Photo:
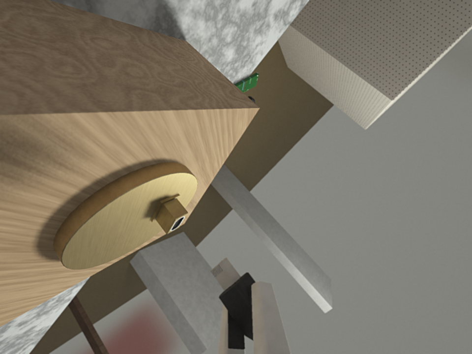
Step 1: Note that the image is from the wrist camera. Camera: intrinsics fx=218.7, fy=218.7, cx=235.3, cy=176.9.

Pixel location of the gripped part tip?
(218, 264)

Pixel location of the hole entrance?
(177, 223)

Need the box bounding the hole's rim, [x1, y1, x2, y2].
[171, 217, 183, 230]

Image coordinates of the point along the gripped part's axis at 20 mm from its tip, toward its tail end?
(243, 298)

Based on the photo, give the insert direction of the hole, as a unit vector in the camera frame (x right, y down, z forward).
[-0.66, -0.71, 0.25]

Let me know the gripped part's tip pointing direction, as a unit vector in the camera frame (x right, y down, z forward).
[-0.63, -0.72, 0.29]

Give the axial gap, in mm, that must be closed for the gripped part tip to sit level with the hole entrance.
37 mm

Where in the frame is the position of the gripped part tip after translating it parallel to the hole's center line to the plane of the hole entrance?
(176, 210)

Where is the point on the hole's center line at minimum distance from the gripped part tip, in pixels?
(213, 269)

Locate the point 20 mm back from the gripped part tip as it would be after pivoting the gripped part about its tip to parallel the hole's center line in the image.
(244, 297)

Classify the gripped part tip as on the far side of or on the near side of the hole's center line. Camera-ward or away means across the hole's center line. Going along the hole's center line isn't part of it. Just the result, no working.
Near side

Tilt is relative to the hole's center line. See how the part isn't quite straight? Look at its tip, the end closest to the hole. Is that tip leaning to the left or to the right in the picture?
Right

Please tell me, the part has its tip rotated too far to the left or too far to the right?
Too far to the right.

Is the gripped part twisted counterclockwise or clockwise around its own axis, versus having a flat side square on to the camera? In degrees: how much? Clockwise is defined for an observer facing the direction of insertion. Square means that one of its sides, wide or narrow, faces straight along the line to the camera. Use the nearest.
Clockwise, 35°

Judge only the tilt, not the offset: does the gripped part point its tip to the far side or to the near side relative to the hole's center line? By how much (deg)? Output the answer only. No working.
Far side, 2°
